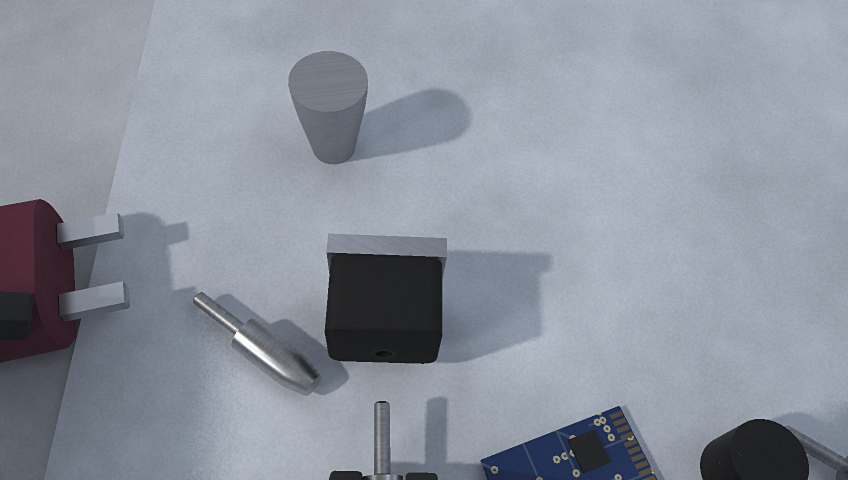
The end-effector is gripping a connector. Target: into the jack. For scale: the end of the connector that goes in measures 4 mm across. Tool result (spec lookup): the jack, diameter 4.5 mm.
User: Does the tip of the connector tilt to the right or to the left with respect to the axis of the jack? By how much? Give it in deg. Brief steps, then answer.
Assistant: Tip at (381, 402)
10 mm back along its center line: (382, 442)
If it were straight, that would be at (380, 442)
The difference has a component of 1.9 px to the right
At about 4.08 px/mm, that's 1.9 / 4.08 = 0.5 mm
Its tail end leans asin(0.5 / 10) = 3° that way, so its tip points to the left
So: 3 degrees left
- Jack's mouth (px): (383, 353)
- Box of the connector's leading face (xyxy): [376, 400, 387, 403]
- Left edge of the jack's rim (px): (375, 353)
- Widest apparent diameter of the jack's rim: 17 px
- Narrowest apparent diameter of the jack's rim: 6 px
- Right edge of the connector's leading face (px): (387, 402)
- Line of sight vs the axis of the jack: 70 degrees
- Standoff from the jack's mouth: 12.7 mm
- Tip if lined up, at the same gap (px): (381, 401)
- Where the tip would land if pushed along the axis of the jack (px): (383, 354)
